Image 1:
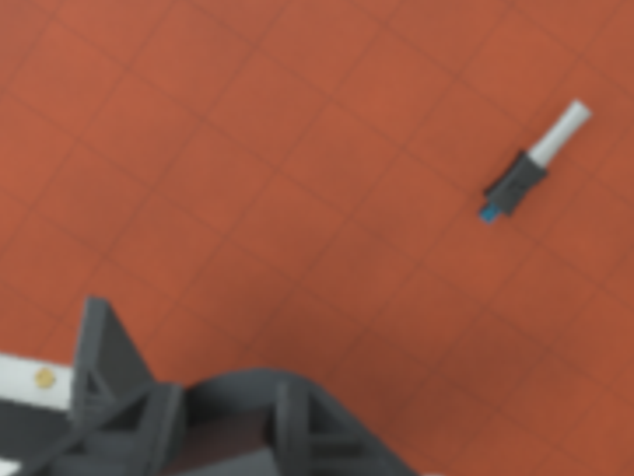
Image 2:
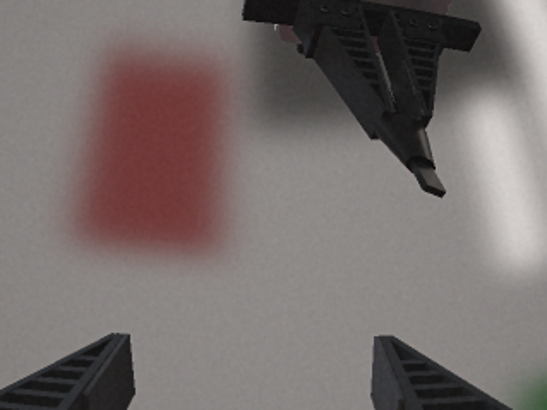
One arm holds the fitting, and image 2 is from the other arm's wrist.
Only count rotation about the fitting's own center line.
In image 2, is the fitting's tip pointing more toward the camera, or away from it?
Toward

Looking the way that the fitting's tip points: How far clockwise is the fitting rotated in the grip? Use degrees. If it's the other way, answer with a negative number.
-18

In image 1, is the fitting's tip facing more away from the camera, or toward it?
Away

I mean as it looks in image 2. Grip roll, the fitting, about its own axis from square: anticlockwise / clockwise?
Clockwise

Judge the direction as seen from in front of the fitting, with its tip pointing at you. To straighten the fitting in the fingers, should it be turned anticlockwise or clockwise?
Anticlockwise

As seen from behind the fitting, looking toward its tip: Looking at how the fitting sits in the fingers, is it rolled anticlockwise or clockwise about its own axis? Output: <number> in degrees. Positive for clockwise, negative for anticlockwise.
-18
